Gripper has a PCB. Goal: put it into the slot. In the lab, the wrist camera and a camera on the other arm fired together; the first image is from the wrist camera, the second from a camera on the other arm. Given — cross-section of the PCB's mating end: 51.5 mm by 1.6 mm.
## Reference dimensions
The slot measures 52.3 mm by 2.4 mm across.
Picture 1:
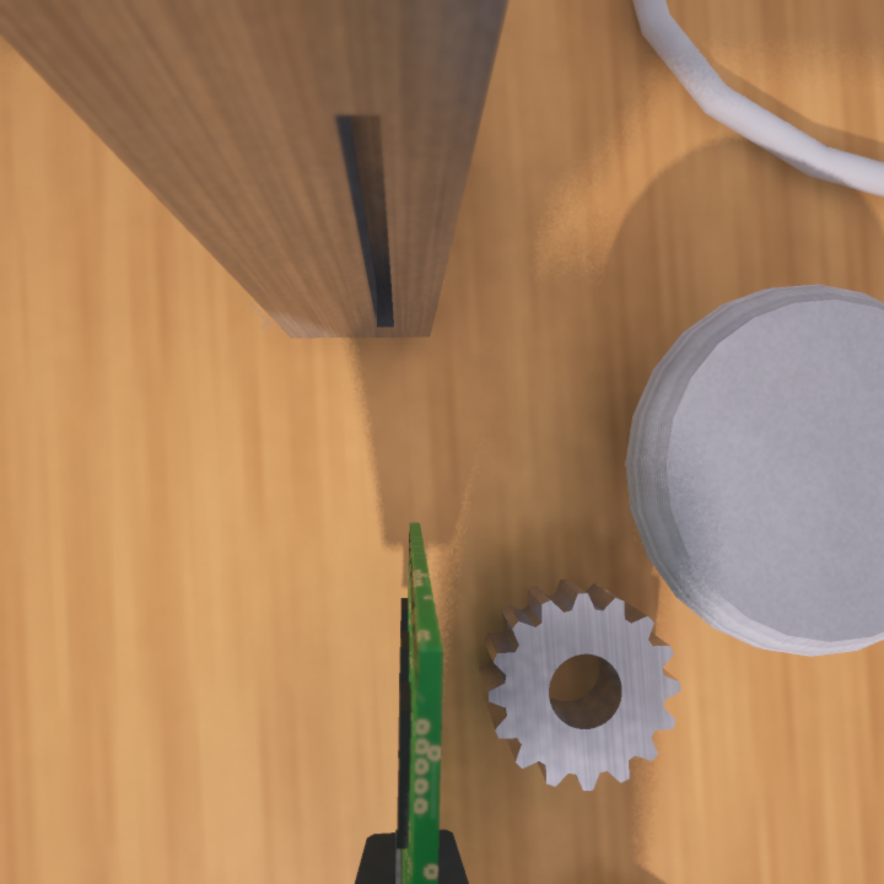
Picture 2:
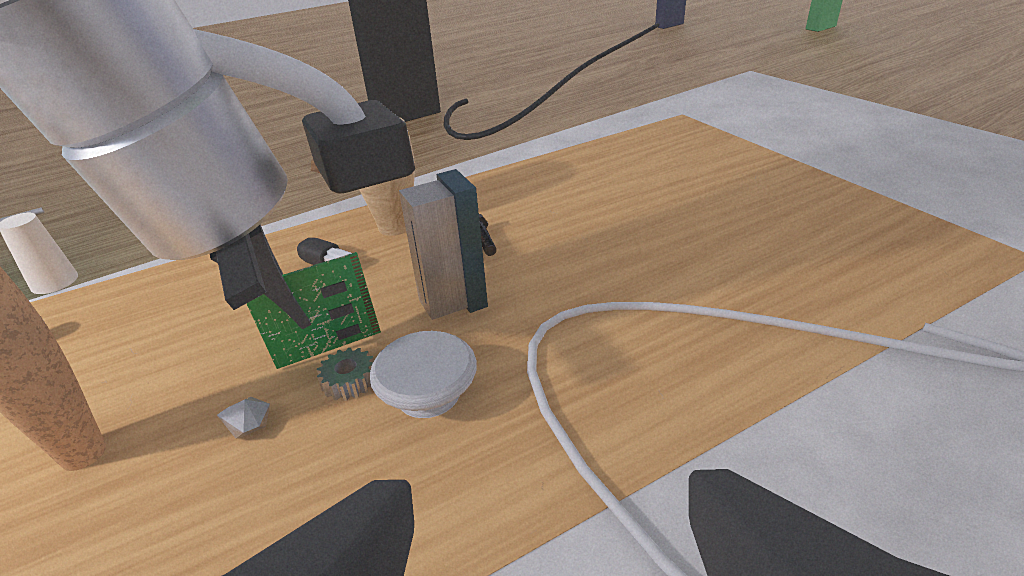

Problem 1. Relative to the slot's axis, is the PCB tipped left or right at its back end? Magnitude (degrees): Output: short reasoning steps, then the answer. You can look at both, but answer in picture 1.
Leading end at [419, 559]
30 mm back along its center line: [412, 836]
If it were straight, that would be at [425, 844]
The difference has a component of 11.8 px left
At about 9.38 px/mm, that's 11.8 / 9.38 = 1.3 mm
Its back end leans asin(1.3 / 30) = 2° that way, so its leading end points right
Answer: left, 2 degrees
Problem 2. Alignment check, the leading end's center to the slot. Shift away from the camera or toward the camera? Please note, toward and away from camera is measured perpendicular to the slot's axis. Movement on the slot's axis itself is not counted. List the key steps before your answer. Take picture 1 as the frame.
Picture 1: leading end at [419, 559], slot at [377, 269]
Picture 2: leading end at [369, 294], slot at [419, 264]
Let g be the gap along the axis, d the offset away from picture 1's camera, and s the offset to the right in picture 1
s ≈ 3.7 mm
In picture 1 it looks 29.7 mm out along the axis: 0.95 g + 0.3 d - 0.01 s = 29.7
In picture 2 it looks 7.0 mm across the axis (down is positive): 0.83 d + 0.55 s = 7.0
Solving: g = 29.4 mm, d = 6.0 mm
Answer: toward
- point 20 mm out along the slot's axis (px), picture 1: [381, 475]
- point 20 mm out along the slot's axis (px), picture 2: [382, 275]
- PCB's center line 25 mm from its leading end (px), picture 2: [321, 310]
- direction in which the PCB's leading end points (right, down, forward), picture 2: [0.90, -0.32, 0.28]
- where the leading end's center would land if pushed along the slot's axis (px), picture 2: [423, 276]
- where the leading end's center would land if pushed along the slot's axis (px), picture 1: [414, 286]
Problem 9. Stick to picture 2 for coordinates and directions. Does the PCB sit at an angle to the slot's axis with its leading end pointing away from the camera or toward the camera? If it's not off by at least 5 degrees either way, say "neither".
neither
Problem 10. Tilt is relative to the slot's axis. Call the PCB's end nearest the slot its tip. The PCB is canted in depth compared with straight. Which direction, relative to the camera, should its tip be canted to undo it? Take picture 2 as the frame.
Away from the camera
